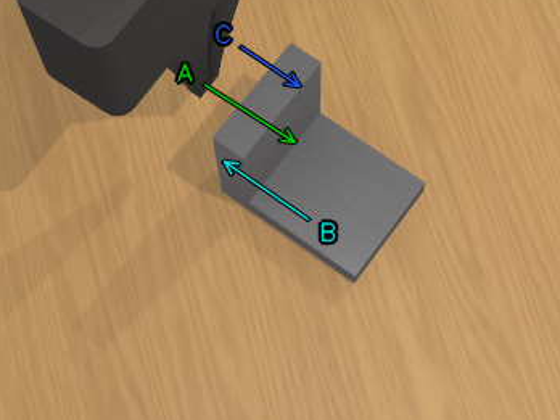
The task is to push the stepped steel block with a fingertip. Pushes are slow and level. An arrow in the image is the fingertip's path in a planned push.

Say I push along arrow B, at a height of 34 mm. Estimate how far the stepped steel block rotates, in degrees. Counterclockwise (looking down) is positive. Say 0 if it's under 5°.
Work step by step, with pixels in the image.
The push goes from (308, 219) to (224, 161).
In the image, it goes mostly left.
The center of mass is at (295, 155). Projected to the push's height, it's at (295, 145).
The push's line passes below the center of mass.
Pushing left, below the center of mass, turns it clockwise.
Answer: -27
